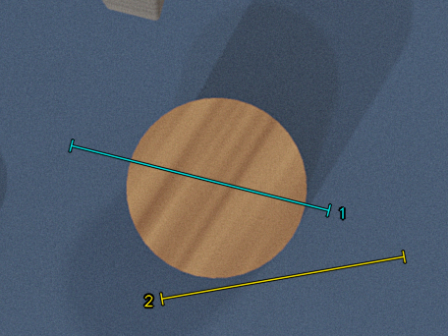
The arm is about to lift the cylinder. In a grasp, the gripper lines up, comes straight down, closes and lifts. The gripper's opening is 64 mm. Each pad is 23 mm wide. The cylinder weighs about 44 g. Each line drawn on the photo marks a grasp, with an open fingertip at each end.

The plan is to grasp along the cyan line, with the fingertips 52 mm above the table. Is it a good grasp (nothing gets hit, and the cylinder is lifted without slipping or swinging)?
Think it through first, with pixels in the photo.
Open fingertips: (71, 145) and (328, 210)
Way in: clear.
Between the pads: nothing. They close 4 mm short of it.
Answer: No.
